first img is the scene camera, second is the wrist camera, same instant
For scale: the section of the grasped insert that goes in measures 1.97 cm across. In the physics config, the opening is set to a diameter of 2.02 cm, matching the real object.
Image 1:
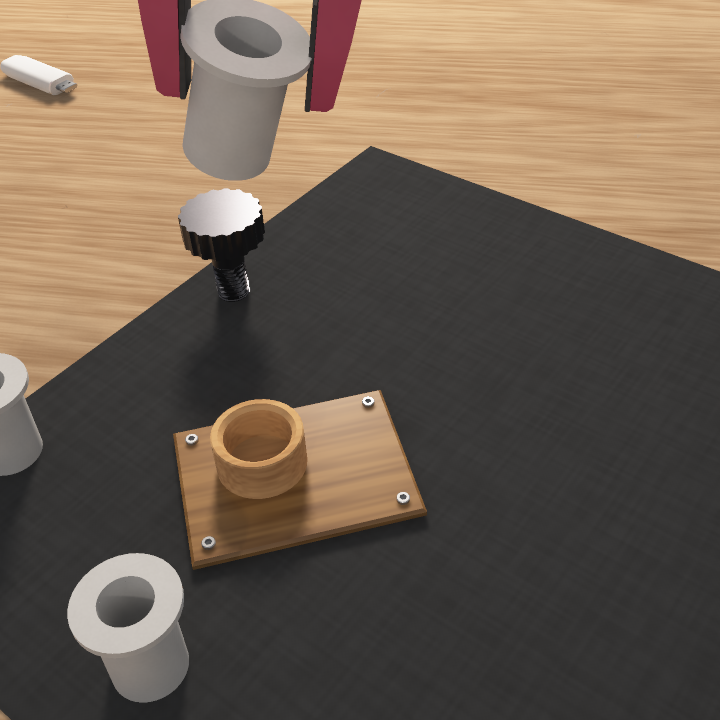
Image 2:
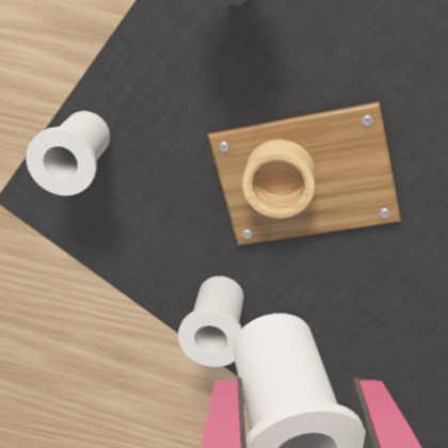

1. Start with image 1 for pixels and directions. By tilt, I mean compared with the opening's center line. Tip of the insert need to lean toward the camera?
Yes
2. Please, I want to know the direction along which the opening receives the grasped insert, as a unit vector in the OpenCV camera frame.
[0.04, 0.73, 0.68]
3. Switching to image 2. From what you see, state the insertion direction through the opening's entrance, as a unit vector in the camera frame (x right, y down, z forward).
[0.15, -0.35, 0.92]
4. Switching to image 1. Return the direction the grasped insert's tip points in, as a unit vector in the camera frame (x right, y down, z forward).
[-0.25, 0.60, 0.76]
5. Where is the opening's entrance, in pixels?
(256, 432)
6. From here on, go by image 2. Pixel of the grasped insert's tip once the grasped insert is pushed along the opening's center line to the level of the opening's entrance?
(288, 182)
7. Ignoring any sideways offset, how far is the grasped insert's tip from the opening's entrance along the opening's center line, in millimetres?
92.2 mm
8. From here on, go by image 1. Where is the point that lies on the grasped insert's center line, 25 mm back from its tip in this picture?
(244, 56)
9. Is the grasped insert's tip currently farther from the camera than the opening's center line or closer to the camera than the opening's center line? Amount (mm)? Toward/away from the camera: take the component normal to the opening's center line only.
farther, 1.0 mm
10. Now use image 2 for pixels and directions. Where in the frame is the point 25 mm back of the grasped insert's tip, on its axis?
(298, 433)
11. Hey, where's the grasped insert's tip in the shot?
(272, 343)
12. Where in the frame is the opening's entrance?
(278, 186)
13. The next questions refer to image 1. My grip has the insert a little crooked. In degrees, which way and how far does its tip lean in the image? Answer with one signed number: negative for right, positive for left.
15°
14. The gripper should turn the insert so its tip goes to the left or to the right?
So the tip goes to the right.
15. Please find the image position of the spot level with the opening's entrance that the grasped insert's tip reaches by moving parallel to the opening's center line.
(270, 426)
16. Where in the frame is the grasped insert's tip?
(226, 150)
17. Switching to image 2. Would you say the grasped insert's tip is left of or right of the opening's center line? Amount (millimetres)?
right, 3.8 mm
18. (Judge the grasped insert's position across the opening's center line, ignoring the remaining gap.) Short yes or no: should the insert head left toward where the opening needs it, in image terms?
Yes
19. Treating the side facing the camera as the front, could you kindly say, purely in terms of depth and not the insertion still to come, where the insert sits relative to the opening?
In front of it
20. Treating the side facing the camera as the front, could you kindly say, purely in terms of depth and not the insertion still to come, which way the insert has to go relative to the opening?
Toward the back
